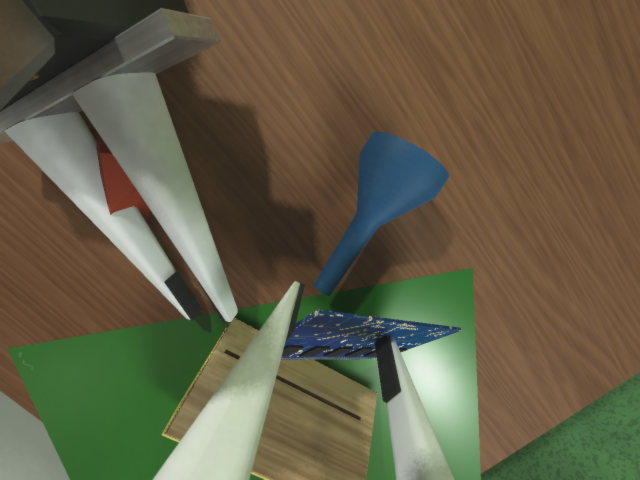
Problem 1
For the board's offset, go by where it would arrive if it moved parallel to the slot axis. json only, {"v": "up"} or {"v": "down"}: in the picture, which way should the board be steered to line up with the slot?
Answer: {"v": "down"}
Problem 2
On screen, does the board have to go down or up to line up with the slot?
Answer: Down
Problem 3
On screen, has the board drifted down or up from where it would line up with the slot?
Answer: Up
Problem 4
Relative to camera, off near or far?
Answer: Far
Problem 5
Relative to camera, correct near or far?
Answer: Near
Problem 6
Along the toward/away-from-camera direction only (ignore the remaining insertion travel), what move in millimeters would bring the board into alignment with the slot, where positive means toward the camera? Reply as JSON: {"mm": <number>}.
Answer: {"mm": 7}
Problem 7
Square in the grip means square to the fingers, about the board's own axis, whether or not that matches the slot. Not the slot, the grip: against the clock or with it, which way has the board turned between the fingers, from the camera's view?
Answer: against
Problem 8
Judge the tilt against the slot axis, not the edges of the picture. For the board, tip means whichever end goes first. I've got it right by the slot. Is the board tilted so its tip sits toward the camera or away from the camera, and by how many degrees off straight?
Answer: Tip toward the camera, 10.6°
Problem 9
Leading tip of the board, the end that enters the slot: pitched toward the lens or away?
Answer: Toward the lens
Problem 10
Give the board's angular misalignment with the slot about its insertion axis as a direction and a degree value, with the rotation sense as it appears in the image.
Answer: anticlockwise 27.1 deg
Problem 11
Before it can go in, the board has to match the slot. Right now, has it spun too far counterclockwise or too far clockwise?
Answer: counterclockwise
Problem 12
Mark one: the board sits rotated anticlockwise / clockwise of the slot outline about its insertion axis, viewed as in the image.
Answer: anticlockwise
